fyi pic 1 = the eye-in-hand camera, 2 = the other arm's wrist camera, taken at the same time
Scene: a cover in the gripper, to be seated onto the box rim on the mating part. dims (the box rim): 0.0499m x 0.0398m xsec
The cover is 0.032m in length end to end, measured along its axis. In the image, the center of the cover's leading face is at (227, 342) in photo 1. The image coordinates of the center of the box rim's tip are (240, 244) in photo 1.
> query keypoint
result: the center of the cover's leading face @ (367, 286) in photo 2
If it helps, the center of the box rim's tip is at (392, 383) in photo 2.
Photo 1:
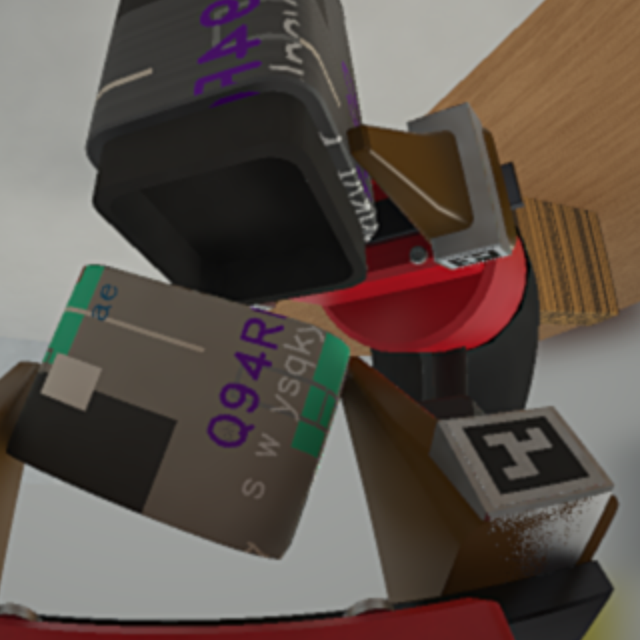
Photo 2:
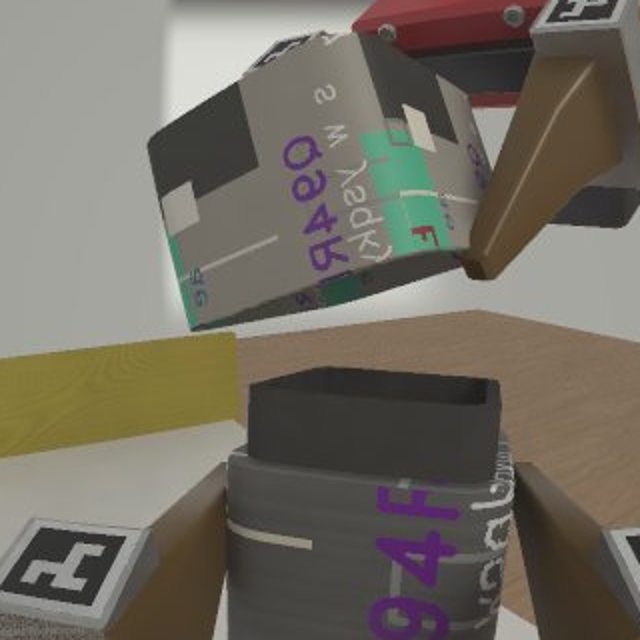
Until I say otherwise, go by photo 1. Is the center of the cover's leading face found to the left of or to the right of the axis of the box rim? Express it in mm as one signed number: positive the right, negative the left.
-1.9
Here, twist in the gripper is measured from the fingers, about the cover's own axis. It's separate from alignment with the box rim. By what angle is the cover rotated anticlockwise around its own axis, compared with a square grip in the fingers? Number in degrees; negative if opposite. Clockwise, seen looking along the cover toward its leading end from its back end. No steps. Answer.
12
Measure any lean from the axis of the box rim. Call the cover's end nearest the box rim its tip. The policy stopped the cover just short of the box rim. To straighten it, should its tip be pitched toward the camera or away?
Its tip should be pitched away from the camera.
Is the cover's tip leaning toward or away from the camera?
It's leaning toward the camera.
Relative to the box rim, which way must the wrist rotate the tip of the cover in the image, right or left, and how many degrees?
Left, 17 degrees
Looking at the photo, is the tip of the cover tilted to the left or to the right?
To the right.
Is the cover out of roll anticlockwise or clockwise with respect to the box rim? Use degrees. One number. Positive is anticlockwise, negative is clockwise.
-17
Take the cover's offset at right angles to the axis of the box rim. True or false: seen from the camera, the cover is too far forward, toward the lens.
False
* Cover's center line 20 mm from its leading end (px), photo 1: (189, 444)
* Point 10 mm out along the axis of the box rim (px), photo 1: (239, 291)
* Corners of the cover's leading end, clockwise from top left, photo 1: (67, 253), (354, 334), (339, 402), (153, 346)
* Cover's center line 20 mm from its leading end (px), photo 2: (337, 180)
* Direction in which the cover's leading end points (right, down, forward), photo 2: [0.27, 0.96, -0.01]
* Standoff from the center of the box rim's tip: 17.3 mm
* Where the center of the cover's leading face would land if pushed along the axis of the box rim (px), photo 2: (361, 384)
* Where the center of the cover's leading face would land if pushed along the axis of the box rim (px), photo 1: (230, 262)
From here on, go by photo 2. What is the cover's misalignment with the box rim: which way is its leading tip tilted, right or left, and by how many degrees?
Right, 20 degrees
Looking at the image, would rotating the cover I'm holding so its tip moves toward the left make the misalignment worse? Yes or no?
No
